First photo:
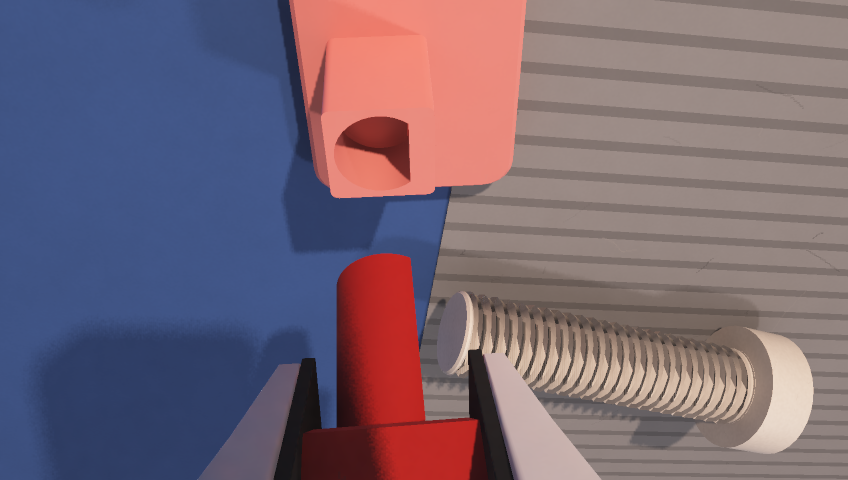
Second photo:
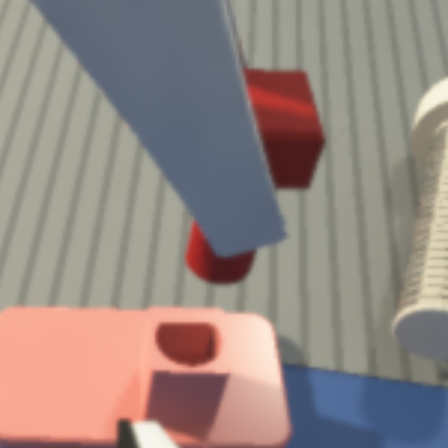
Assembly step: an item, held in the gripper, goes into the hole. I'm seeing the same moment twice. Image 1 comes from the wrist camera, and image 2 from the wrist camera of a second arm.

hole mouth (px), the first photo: [380, 155]
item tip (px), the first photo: [384, 286]
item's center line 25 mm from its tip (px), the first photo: [393, 451]
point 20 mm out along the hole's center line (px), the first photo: [382, 242]
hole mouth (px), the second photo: [188, 339]
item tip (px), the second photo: [218, 260]
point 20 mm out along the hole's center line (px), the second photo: [202, 280]
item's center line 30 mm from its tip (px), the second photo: [250, 139]
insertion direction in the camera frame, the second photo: [0.01, 0.63, 0.78]
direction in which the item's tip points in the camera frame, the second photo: [-0.01, 0.65, 0.76]
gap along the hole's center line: 26.1 mm
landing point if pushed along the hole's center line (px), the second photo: [199, 339]
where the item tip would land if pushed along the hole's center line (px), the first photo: [381, 166]
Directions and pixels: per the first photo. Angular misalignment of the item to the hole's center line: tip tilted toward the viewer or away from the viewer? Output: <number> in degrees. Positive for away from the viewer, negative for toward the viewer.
-1
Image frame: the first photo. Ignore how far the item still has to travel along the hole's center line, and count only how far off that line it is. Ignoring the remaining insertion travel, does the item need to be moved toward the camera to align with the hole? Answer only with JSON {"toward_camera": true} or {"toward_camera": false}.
{"toward_camera": true}
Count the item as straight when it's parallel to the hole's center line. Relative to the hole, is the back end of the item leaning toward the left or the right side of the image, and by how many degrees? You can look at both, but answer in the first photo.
Toward the right side, 2 degrees
